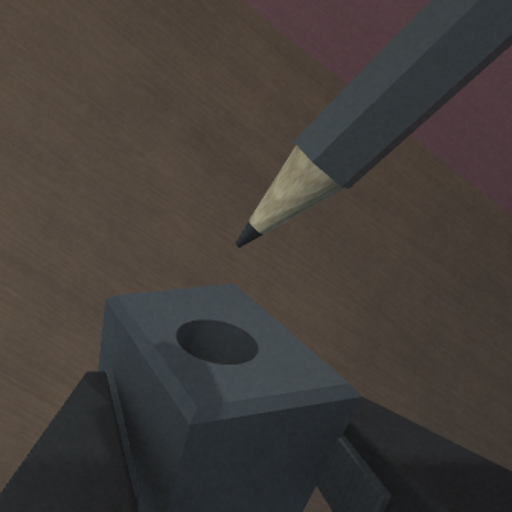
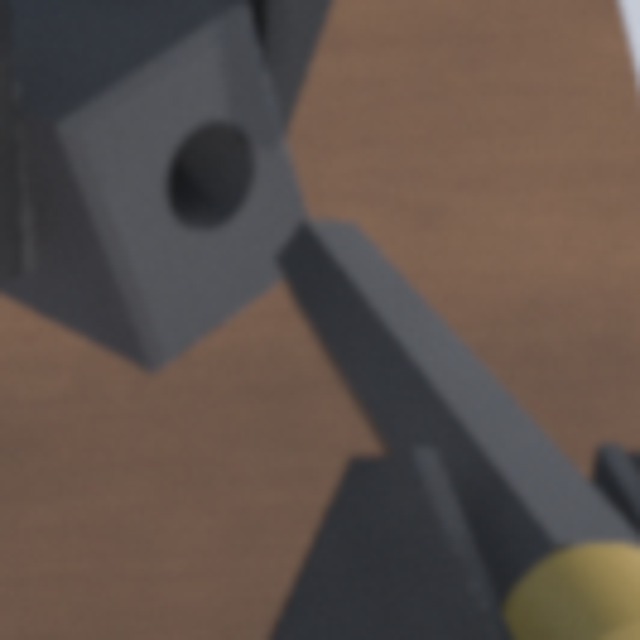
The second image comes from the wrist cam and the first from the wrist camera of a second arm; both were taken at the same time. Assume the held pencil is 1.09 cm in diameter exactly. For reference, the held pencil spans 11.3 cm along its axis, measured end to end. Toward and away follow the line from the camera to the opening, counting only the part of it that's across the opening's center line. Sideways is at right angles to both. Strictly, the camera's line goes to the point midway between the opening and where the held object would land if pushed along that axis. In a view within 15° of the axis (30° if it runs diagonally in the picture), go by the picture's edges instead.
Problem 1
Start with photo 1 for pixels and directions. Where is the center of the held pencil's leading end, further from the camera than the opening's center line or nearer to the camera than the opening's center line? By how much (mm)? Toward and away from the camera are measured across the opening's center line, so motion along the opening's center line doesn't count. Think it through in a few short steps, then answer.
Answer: Photo 1: leading end at (237, 245), opening at (216, 340)
Photo 2: leading end at (299, 229), opening at (211, 177)
Let g be the gap along the axis, d the offset away from photo 1's camera, and s the offset to the right in photo 1
s ≈ -0.6 mm
In photo 1 it looks 15.8 mm out along the axis: 0.85 g + 0.53 d = 15.8
In photo 2 it looks 2.5 mm across the axis (down is positive): 0.99 d + 0.16 s = 2.5
Solving: g = 17.0 mm, d = 2.6 mm
Final answer: 2.6 mm further
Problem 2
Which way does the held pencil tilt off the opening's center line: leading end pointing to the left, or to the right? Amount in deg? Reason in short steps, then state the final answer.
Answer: Leading end at (237, 245)
30 mm back along its center line: (418, 72)
If it were straight, that would be at (295, 24)
The difference has a component of 138.3 px to the right
At about 8.8 px/mm, that's 138.3 / 8.8 = 15.7 mm
Its tail end leans asin(15.7 / 30) = 32° that way, so its leading end points to the left
Final answer: 32° left
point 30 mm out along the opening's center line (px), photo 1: (262, 167)
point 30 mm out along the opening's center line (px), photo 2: (377, 233)
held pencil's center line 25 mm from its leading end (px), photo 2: (339, 283)
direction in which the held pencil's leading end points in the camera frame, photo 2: [-0.01, -0.34, 0.94]
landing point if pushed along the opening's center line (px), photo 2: (210, 197)
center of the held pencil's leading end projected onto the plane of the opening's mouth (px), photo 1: (214, 332)
